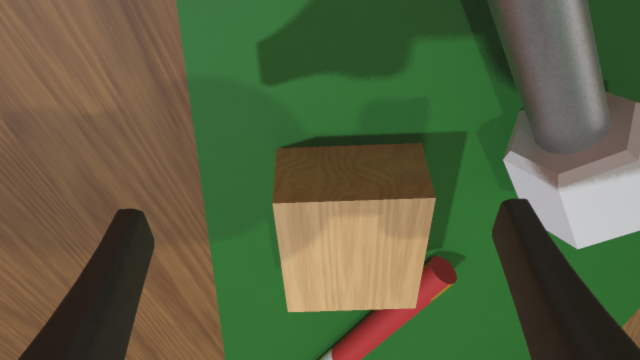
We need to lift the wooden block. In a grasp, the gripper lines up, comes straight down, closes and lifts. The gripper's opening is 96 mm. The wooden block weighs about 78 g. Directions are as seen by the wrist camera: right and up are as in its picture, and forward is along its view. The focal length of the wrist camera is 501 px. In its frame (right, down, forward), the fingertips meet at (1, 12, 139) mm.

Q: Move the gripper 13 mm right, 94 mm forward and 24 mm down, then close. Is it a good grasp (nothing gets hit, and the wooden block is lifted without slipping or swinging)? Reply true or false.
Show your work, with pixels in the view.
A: Open fingertips: (245, 259) and (452, 254)
Their height above the table: 12 mm
Way in: clear.
The fingers overlap it by 19 mm from their tips.
Width at the pads: 58 mm
Once gripped, the pads press on it head-on.
Weight: about 78 g
Center of mass: (350, 233), 21 mm horizontally from the middle of where it's gripped
The pads can hold that.
Answer: true

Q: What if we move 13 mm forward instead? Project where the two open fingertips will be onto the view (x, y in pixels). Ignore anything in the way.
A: (164, 222) and (481, 214)

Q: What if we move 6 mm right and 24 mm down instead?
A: (170, 312) and (517, 303)
